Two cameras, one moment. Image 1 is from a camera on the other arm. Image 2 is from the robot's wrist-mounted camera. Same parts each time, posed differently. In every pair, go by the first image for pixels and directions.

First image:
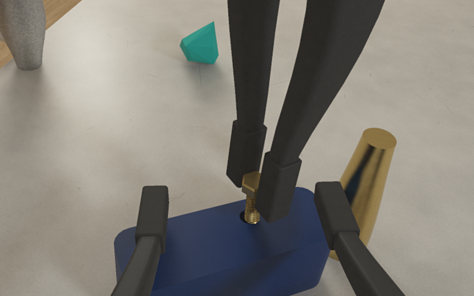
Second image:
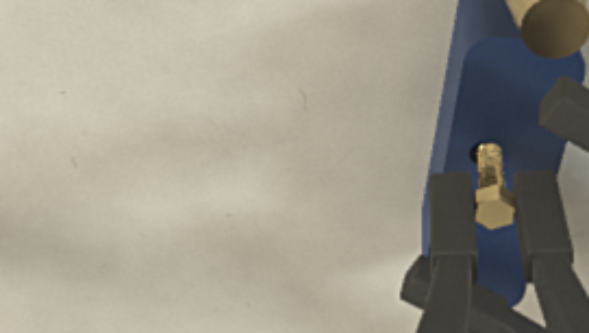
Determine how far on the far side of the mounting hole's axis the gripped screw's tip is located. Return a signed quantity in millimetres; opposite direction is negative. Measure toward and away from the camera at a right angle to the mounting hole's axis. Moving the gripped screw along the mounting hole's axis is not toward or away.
-0.7
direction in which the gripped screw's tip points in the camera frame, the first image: [0.00, 0.77, 0.64]

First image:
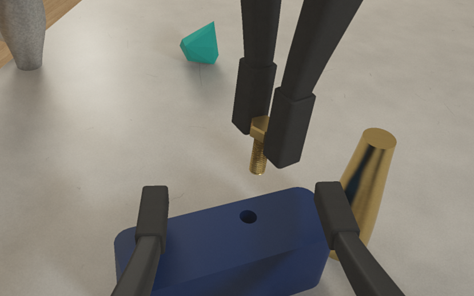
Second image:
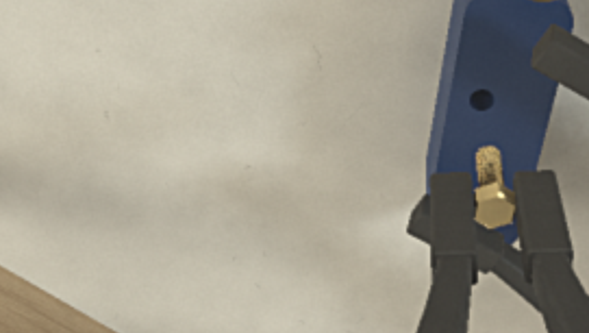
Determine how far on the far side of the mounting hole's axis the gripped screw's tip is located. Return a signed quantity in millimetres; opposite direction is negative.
0.0
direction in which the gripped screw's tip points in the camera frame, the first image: [-0.07, 0.78, 0.62]

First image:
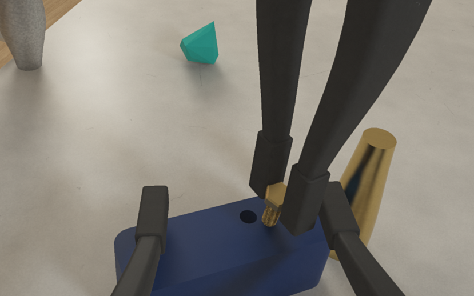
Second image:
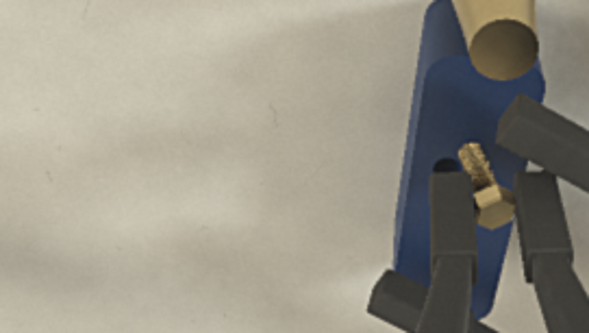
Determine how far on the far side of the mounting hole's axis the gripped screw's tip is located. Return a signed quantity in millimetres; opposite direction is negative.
0.0
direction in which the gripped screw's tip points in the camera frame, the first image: [-0.08, 0.59, 0.80]

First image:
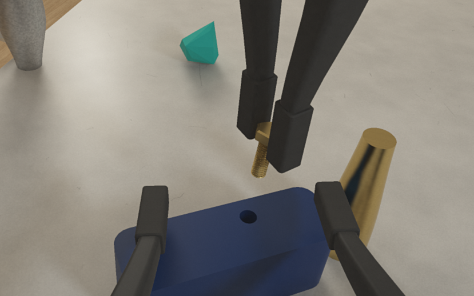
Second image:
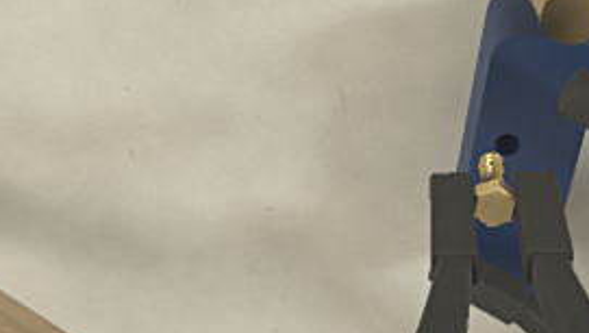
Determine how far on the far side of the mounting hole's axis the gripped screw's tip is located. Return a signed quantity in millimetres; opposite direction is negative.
7.3
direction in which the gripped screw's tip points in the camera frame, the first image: [-0.15, 0.80, 0.58]

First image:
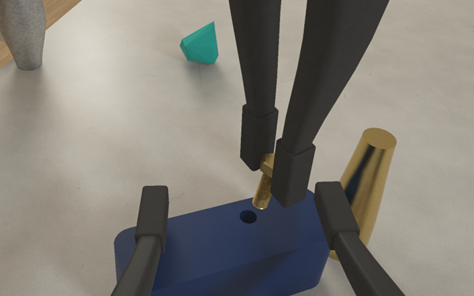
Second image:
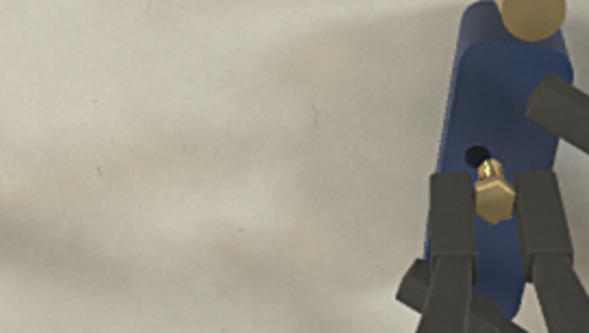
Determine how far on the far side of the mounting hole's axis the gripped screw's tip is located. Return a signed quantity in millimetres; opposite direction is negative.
-1.3
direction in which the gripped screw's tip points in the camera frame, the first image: [-0.22, 0.81, 0.54]

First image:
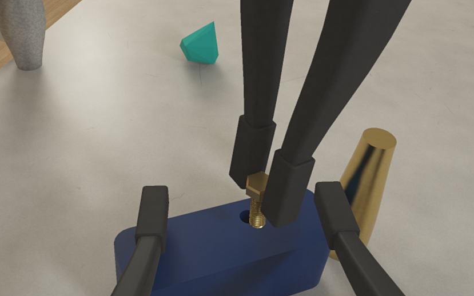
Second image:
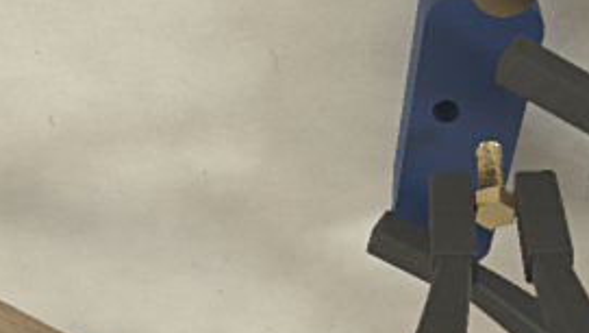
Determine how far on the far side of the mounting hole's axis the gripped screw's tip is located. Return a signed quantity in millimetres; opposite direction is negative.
-10.6
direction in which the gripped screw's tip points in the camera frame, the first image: [0.01, 0.76, 0.65]
